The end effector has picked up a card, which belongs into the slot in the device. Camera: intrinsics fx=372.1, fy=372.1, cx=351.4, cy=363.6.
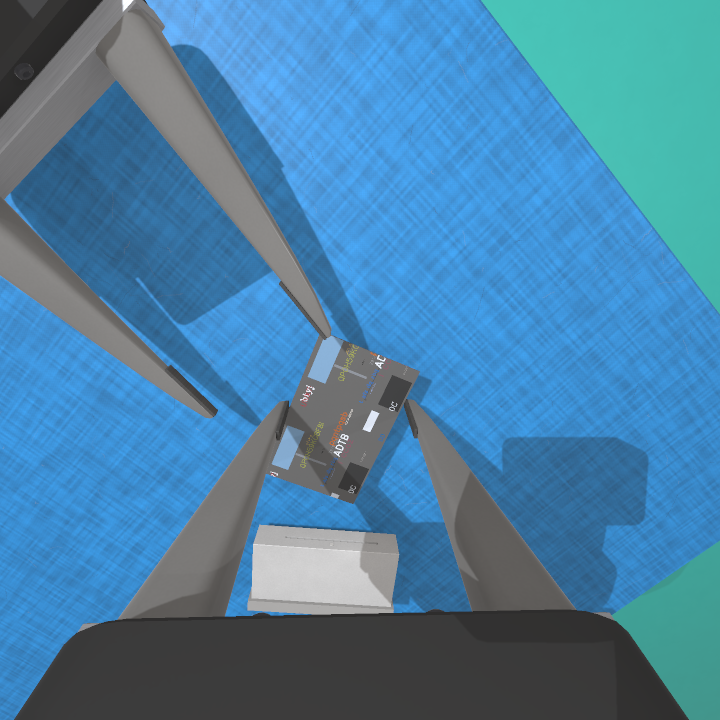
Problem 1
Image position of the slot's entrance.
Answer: [331, 540]

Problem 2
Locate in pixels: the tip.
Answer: [308, 488]

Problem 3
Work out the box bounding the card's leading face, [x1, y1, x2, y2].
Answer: [265, 472, 350, 503]

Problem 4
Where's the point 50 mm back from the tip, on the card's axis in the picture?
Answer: [343, 412]

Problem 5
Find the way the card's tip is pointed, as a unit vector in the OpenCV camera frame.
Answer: [-0.39, 0.88, 0.26]

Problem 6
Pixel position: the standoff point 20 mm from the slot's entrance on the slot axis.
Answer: [334, 511]

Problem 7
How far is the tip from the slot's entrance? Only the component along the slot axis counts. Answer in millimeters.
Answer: 34.9 mm

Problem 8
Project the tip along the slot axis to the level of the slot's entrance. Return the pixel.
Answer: [304, 539]

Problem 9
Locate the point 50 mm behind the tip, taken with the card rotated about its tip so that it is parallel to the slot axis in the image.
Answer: [315, 405]

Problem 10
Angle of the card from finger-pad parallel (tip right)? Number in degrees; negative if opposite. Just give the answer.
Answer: -23

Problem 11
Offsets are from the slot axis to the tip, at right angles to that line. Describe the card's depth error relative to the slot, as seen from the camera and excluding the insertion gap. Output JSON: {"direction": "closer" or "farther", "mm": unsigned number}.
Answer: {"direction": "closer", "mm": 1.2}

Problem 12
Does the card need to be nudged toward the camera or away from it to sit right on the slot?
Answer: Away from it

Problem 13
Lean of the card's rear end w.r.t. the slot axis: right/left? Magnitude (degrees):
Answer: Right, 17 deg

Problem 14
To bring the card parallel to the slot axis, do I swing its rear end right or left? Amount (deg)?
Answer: Left, 17 deg

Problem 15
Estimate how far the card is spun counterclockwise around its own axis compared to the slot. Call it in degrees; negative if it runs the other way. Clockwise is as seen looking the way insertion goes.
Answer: 0

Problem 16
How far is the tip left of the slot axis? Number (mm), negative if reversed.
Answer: 15.8

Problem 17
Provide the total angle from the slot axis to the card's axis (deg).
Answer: 17 deg
